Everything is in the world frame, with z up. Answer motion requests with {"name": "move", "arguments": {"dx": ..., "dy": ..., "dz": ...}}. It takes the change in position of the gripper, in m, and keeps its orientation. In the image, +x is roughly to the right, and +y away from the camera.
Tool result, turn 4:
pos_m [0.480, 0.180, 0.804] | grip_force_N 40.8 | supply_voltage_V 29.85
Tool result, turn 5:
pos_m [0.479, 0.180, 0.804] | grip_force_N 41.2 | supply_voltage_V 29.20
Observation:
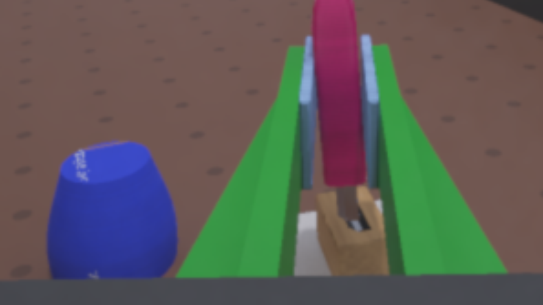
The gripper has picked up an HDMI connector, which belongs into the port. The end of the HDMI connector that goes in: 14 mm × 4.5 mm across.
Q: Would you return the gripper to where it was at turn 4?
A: {"name": "move", "arguments": {"dx": 0.001, "dy": 0.000, "dz": 0.000}}
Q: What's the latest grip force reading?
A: 41.2 N
